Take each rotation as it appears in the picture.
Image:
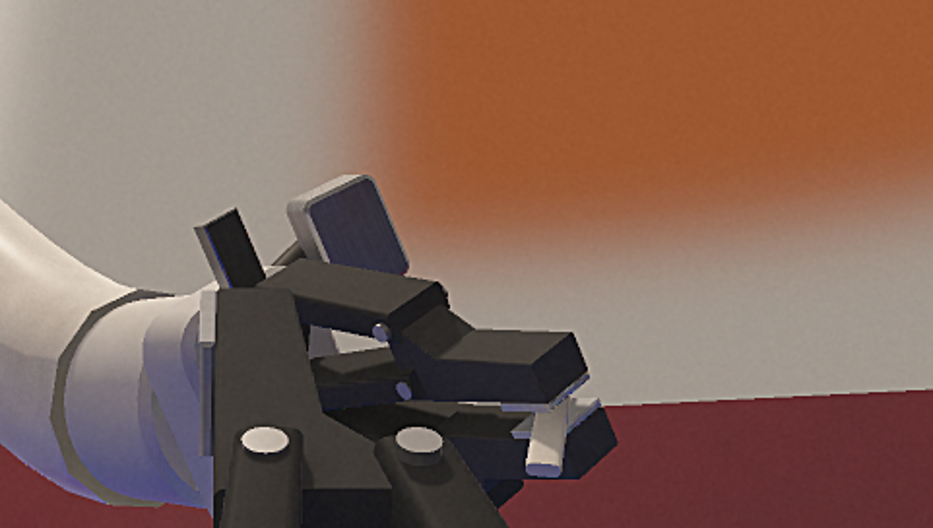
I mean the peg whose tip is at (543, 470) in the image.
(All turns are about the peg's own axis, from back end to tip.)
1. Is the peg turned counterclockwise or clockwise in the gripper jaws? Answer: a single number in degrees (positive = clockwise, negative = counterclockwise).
22
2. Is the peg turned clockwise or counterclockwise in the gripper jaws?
Clockwise
